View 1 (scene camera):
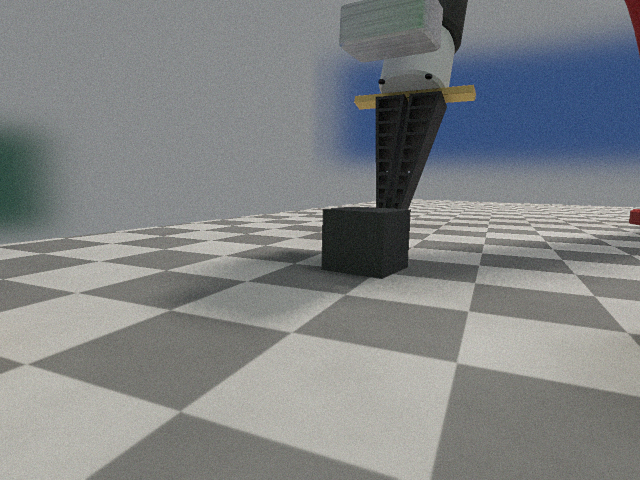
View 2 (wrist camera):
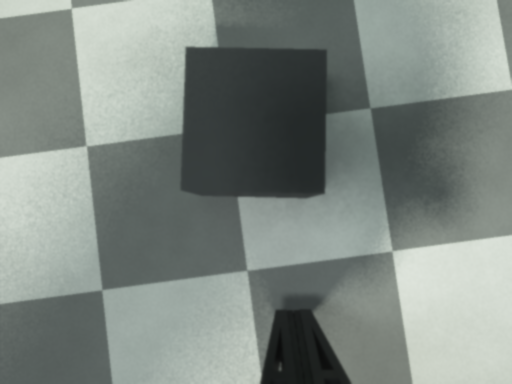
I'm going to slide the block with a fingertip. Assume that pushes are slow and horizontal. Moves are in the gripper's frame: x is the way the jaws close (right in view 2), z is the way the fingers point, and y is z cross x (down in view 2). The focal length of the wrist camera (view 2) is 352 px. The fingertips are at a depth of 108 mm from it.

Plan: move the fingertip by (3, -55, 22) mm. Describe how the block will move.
It slides, and turns counterclockwise by about 35° (seen from above).
